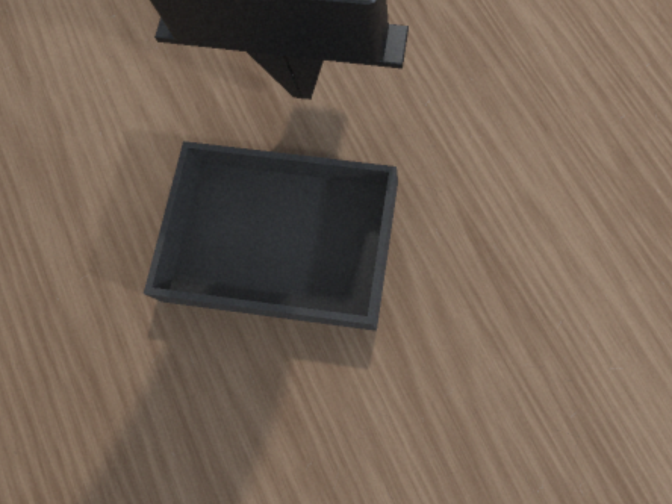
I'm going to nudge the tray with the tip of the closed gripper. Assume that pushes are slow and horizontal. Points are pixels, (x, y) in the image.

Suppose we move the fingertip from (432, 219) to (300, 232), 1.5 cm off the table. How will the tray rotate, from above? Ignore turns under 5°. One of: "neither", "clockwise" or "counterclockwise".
neither

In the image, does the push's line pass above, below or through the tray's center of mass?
Through it

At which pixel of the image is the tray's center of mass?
(280, 236)

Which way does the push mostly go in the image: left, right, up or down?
left
